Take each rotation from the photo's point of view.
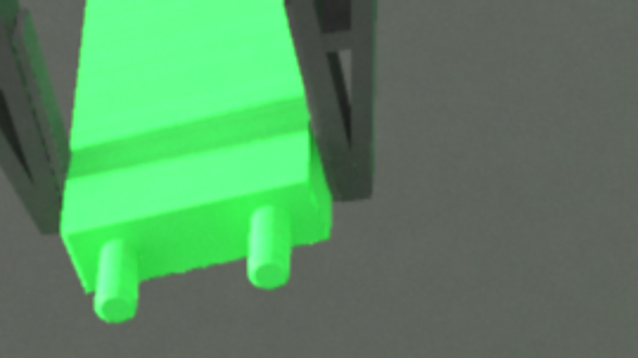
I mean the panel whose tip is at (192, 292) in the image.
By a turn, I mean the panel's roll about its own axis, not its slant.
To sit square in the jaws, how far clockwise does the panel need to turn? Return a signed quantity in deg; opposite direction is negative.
5.1

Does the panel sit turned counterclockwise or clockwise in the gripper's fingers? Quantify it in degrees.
Counterclockwise, 5.1 deg

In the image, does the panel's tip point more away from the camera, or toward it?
Toward
